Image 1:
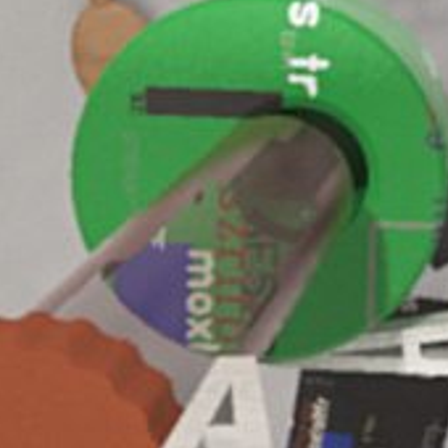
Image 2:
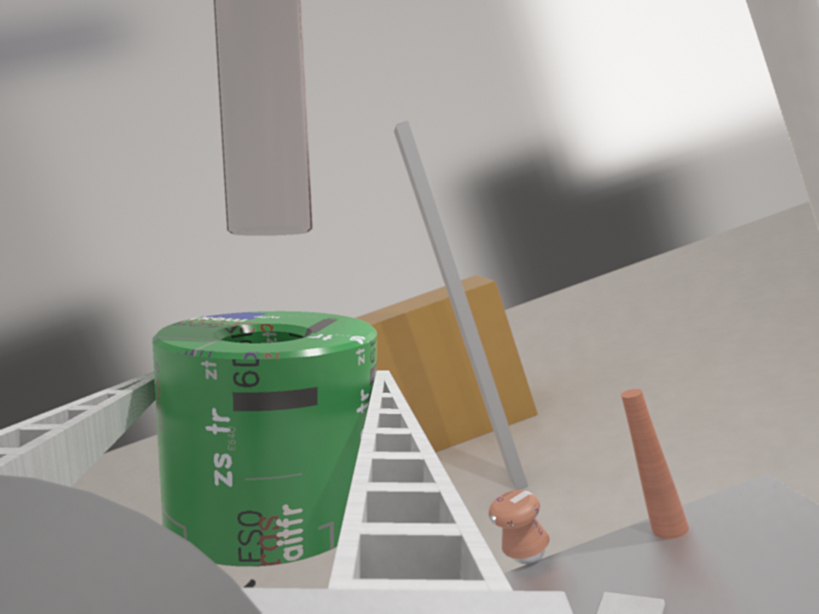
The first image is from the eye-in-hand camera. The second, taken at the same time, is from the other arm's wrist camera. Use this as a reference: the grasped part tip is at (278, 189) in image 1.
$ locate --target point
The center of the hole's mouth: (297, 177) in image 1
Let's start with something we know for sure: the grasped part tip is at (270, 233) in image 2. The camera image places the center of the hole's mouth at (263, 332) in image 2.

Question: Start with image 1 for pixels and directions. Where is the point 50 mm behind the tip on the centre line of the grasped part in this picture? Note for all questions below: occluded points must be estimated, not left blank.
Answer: (200, 280)
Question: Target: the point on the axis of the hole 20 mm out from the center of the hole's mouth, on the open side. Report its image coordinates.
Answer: (285, 197)
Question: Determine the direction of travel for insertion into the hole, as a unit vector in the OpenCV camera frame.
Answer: [-0.03, -0.15, 0.99]
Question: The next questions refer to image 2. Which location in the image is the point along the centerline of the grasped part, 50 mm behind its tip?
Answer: (260, 47)
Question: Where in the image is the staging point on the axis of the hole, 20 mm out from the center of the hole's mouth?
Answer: (261, 262)
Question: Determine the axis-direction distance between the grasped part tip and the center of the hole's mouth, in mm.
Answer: 28.3 mm
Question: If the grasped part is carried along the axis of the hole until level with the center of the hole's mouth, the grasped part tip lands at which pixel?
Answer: (272, 333)
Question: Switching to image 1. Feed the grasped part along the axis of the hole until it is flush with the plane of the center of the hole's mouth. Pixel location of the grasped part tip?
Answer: (297, 162)
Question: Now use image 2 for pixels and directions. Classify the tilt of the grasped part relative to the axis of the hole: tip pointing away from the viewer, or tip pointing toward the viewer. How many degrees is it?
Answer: toward, 6°
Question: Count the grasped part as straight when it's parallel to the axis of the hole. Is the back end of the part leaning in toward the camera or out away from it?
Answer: away
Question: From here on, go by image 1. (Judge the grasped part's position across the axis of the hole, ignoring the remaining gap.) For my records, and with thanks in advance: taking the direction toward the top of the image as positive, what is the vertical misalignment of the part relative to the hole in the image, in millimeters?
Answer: +2.7 mm
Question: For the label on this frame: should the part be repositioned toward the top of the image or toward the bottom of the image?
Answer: Bottom
